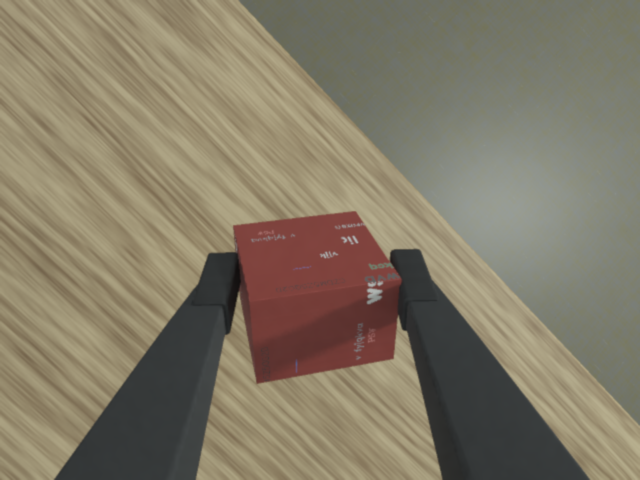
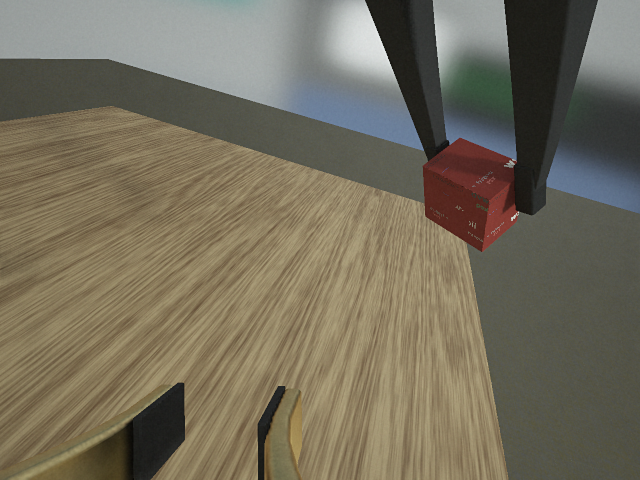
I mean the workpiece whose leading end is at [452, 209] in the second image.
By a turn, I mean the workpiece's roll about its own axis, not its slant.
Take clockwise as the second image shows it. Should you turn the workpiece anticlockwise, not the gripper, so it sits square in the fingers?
yes
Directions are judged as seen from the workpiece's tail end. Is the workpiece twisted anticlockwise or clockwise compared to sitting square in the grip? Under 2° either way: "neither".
anticlockwise
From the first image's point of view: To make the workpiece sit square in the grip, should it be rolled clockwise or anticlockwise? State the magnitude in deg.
clockwise, 13°
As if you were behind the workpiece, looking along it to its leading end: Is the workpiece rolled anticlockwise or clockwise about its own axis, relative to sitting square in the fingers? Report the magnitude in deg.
anticlockwise, 13°
